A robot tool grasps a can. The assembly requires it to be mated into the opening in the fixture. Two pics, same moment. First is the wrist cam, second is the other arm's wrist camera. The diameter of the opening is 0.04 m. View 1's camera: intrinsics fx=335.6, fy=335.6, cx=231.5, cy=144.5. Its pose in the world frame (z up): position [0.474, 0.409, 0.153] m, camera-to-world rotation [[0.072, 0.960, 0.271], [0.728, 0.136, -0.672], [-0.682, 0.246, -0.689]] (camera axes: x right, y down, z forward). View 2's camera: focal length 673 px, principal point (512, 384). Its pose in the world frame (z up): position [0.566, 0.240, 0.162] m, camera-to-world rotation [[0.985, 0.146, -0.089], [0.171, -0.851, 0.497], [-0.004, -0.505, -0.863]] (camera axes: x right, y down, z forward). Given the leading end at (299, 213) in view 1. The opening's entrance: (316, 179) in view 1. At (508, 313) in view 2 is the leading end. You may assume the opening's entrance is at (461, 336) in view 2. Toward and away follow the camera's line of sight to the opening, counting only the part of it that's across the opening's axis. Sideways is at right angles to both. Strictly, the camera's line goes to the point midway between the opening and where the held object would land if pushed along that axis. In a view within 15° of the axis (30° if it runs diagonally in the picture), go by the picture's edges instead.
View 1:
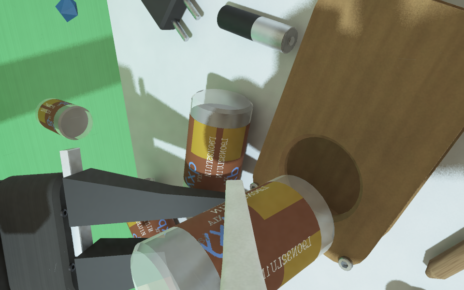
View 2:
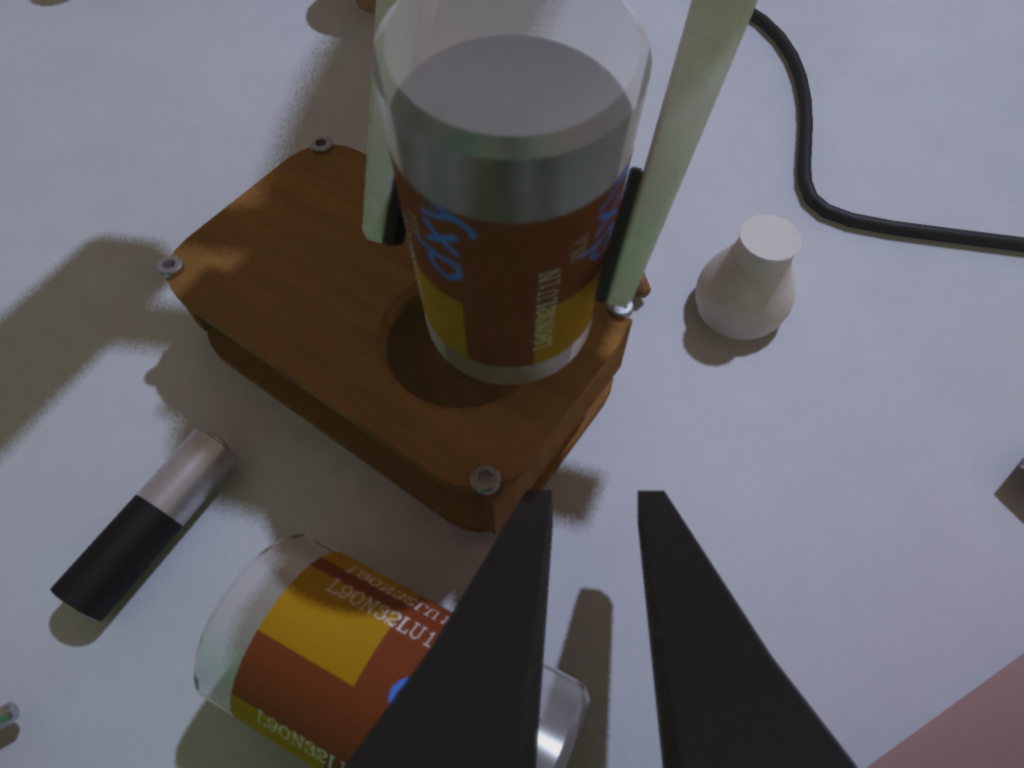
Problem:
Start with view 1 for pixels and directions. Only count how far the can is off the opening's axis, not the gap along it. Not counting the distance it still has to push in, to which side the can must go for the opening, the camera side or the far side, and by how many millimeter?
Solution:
To the camera side, 9 mm.

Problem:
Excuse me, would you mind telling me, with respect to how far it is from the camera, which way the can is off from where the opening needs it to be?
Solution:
Too far from the camera

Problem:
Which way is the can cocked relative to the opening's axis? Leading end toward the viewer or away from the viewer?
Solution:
Toward

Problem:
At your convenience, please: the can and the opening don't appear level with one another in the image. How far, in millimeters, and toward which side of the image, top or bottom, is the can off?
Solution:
Toward the bottom, 9 mm

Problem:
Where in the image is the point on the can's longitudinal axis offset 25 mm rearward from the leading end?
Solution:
(261, 237)

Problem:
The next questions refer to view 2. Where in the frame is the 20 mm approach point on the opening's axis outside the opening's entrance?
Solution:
(455, 287)

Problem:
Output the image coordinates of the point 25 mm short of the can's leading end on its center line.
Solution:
(509, 251)

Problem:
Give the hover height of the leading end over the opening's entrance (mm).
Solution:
14

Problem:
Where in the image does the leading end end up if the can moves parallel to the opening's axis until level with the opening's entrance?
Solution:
(509, 345)

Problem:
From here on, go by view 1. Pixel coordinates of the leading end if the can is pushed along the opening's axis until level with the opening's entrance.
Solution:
(315, 202)

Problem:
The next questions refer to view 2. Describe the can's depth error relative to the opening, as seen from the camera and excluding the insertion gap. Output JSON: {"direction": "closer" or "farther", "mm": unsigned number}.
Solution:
{"direction": "closer", "mm": 4}

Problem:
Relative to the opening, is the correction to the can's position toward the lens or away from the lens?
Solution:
Away from the lens
